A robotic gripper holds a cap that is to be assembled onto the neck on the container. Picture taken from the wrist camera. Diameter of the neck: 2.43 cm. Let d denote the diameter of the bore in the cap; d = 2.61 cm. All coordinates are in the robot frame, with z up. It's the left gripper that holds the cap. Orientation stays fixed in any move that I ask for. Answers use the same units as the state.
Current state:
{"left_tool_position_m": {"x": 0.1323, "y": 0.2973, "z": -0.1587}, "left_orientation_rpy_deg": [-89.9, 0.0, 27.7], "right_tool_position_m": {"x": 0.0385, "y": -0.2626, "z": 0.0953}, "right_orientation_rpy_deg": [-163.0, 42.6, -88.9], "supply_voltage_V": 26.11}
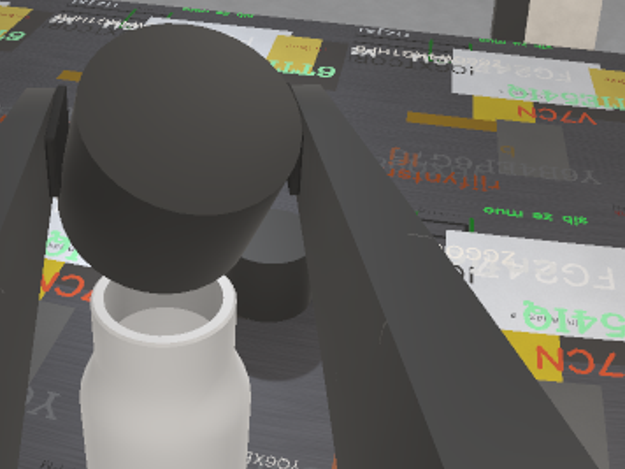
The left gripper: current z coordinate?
-0.1587
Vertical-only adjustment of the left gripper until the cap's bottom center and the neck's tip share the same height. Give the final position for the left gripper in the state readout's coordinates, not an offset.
{"x": 0.1323, "y": 0.2973, "z": -0.1771}
